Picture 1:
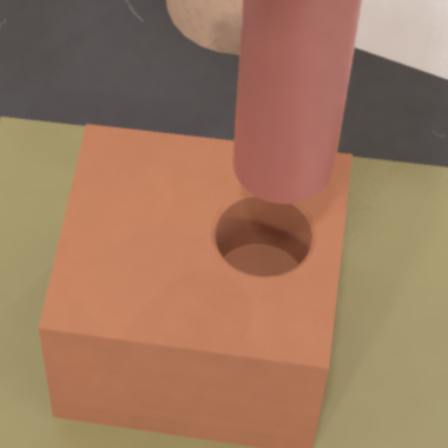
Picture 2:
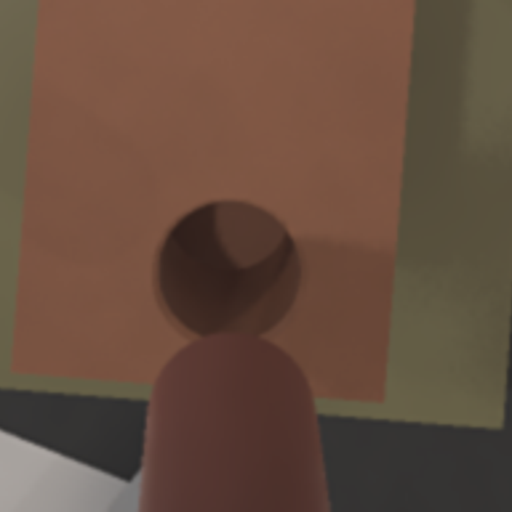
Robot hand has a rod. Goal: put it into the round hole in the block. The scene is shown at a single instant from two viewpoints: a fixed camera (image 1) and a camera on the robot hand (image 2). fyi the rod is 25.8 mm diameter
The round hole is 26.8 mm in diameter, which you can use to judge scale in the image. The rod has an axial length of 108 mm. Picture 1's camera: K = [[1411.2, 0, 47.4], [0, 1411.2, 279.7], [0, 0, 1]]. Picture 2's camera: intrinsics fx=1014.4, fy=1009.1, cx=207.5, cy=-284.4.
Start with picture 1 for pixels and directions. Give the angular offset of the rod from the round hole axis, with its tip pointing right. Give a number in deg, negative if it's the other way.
0
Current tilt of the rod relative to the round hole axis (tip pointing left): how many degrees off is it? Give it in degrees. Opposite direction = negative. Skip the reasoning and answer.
0
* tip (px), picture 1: [283, 162]
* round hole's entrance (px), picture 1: [263, 233]
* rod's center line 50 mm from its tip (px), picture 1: [298, 31]
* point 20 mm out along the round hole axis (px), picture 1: [267, 191]
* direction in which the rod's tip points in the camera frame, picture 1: [0.07, 0.52, 0.85]
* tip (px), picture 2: [231, 415]
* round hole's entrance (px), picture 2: [229, 275]
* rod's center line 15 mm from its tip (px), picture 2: [233, 490]
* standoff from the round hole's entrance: 33.3 mm
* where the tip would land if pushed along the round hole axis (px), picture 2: [229, 292]
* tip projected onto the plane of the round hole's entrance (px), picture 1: [275, 233]
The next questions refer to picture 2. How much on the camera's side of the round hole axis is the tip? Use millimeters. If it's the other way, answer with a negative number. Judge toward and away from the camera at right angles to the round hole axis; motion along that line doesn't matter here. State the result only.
-3.2
